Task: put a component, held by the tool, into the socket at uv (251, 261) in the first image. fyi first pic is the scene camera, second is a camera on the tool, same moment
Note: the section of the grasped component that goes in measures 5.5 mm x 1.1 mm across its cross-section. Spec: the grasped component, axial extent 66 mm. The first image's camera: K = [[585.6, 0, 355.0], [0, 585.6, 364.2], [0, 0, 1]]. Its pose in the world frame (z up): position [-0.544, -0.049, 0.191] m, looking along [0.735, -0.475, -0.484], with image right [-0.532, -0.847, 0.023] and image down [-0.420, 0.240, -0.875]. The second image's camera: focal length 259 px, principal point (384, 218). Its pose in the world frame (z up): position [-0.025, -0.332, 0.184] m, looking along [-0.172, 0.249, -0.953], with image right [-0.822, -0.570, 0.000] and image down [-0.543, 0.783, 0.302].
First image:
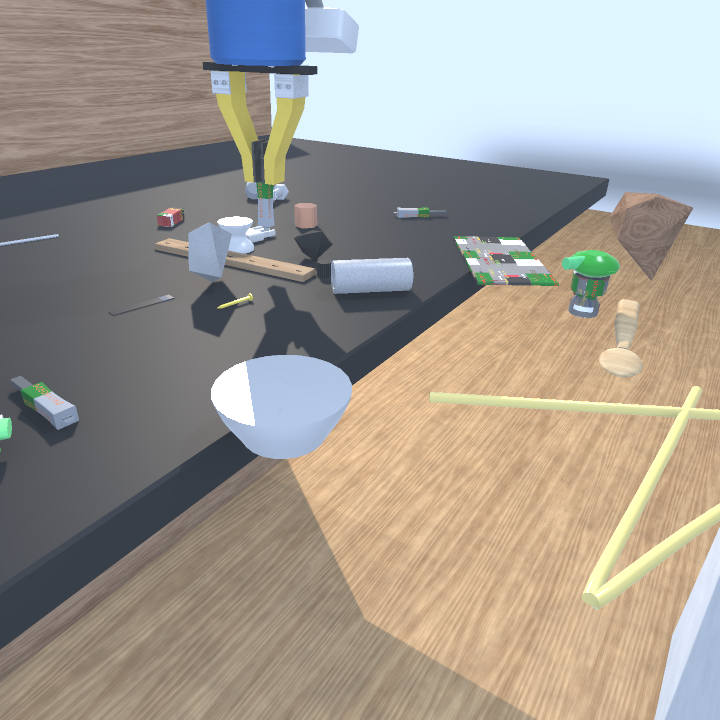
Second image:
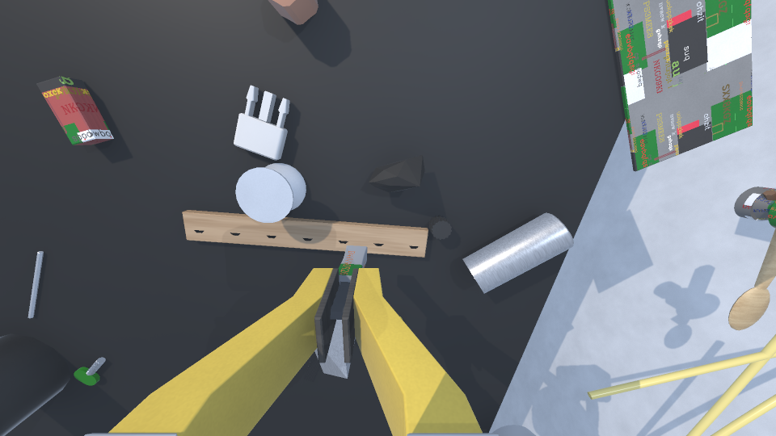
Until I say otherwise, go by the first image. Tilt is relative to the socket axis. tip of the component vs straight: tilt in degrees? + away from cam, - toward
-3°
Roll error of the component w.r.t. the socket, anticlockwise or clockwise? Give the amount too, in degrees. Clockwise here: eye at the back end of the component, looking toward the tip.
Hard to tell from this view: somewhere between 16 deg clockwise and 18 deg anticlockwise. A closer look or another angle would help.
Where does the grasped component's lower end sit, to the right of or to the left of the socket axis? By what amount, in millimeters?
15.1 mm right
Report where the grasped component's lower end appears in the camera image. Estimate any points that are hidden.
(266, 230)
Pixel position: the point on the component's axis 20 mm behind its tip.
(265, 208)
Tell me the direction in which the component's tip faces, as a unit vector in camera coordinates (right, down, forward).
[-0.04, 0.90, 0.43]
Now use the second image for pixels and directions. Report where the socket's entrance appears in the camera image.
(343, 242)
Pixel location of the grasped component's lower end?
(357, 250)
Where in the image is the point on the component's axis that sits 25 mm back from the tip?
(352, 268)
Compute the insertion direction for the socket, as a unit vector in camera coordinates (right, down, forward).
[0.00, -0.30, 0.95]
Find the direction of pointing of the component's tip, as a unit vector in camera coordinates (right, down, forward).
[0.01, -0.25, 0.97]
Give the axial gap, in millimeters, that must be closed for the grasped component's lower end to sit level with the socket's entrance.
29.5 mm
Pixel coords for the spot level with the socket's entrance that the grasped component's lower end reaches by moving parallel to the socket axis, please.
(361, 233)
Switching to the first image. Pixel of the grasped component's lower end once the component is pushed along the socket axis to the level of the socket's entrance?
(267, 261)
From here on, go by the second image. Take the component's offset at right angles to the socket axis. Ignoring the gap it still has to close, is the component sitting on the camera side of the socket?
Yes
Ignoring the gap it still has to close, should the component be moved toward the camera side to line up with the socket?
No
